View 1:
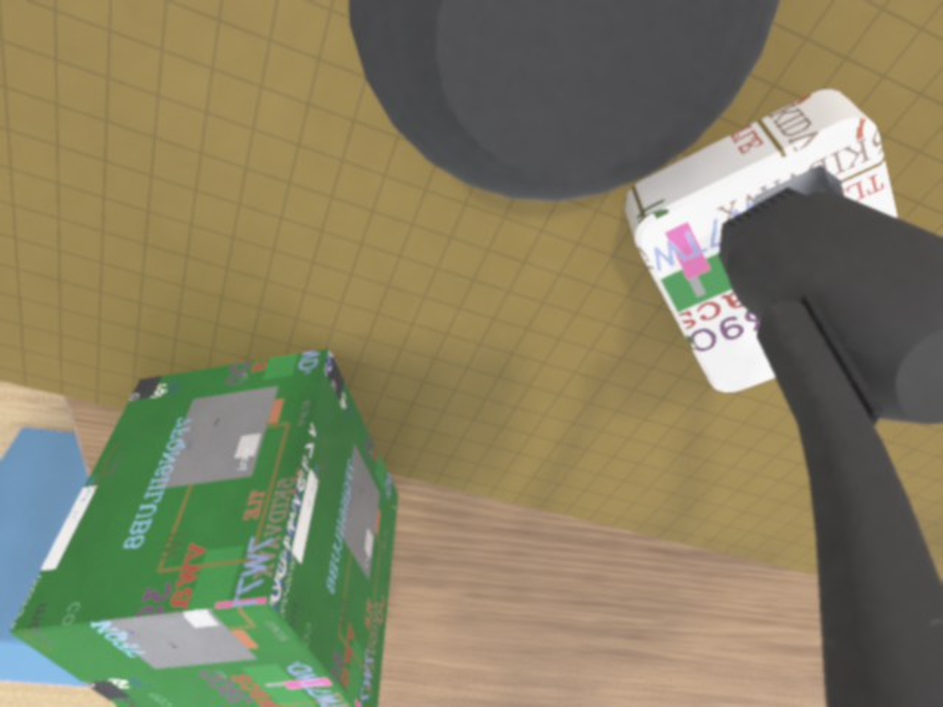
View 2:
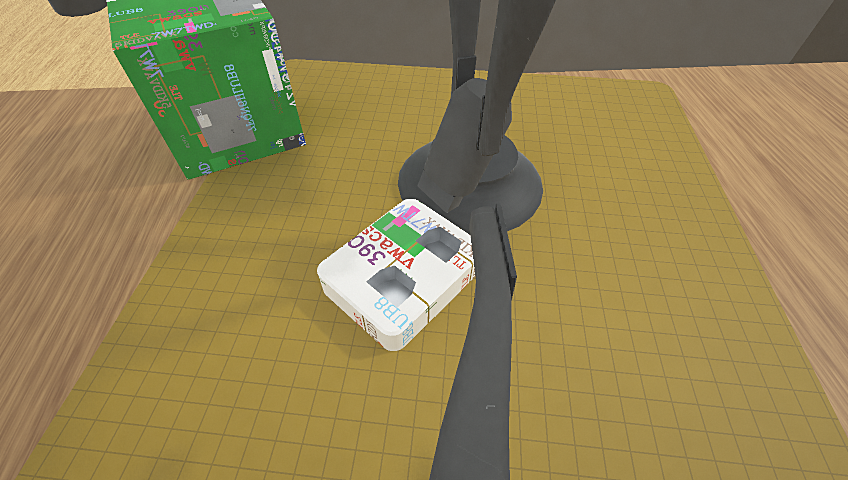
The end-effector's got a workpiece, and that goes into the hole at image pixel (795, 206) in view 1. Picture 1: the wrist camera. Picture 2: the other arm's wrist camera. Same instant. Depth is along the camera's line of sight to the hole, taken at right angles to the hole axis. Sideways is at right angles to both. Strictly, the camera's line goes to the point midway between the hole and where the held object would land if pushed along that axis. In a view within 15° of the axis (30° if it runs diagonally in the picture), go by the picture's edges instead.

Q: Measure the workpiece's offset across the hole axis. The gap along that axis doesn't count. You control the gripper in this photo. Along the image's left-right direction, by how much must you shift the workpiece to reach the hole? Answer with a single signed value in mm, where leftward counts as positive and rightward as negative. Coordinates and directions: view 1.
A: -7.3 mm
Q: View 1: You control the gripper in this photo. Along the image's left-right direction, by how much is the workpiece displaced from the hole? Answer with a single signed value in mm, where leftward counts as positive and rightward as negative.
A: +7.3 mm
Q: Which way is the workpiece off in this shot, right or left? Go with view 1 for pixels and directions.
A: It's off to the left.
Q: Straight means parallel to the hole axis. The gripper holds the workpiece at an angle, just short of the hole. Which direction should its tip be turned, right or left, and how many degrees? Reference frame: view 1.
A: Right, 13.2 degrees
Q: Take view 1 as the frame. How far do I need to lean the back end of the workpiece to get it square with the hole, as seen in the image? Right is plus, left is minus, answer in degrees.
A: -13.2°
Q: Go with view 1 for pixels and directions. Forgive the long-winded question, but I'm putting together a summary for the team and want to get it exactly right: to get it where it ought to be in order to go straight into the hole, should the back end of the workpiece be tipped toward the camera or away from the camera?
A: Away
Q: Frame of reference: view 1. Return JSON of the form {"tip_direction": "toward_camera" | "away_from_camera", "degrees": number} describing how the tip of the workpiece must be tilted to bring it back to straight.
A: {"tip_direction": "toward_camera", "degrees": 9.5}
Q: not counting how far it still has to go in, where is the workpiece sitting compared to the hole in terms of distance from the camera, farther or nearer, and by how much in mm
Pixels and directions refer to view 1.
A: nearer, 11.4 mm
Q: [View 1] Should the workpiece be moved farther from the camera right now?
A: Yes
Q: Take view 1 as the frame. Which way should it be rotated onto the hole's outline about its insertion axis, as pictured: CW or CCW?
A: CCW
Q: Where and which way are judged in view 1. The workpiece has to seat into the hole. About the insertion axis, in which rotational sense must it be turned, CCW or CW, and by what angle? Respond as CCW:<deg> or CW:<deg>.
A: CCW:2.0
